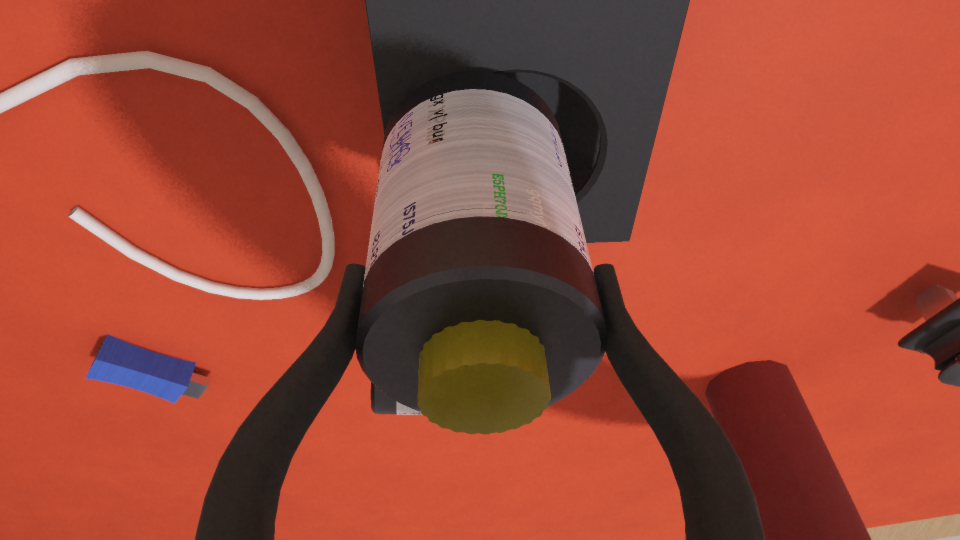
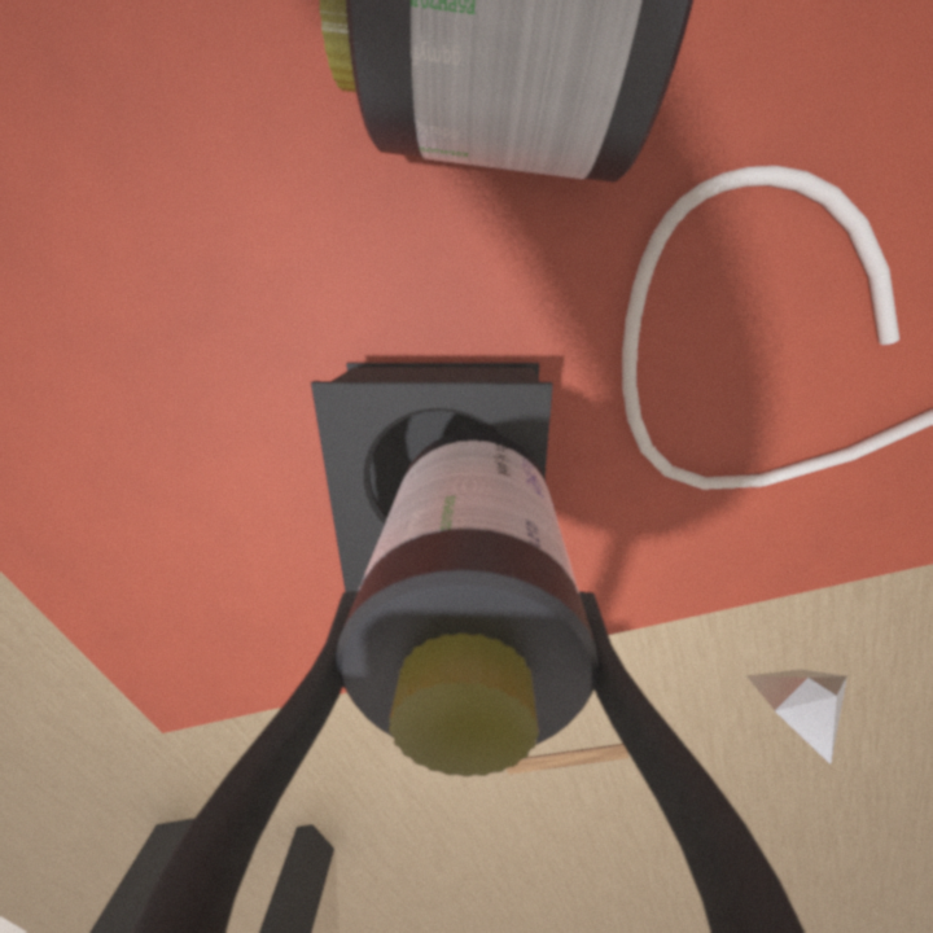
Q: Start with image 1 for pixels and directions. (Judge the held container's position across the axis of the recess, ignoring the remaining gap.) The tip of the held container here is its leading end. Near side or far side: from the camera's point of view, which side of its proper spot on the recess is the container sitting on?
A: Near side

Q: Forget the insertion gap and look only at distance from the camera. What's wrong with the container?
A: Too close to the camera.

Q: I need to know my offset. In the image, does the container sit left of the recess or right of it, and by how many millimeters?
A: Left of it, 14 mm

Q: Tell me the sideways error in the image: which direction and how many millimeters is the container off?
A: Left, 14 mm
